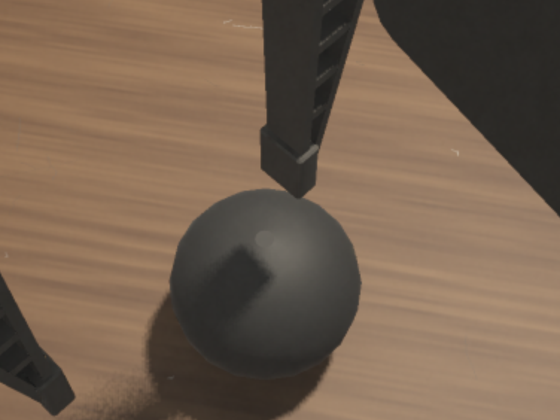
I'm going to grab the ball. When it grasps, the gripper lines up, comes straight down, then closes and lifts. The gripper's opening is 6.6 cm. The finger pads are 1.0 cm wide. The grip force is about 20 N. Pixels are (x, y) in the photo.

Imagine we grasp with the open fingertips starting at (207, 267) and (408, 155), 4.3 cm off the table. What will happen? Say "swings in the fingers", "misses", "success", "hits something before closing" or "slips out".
hits something before closing
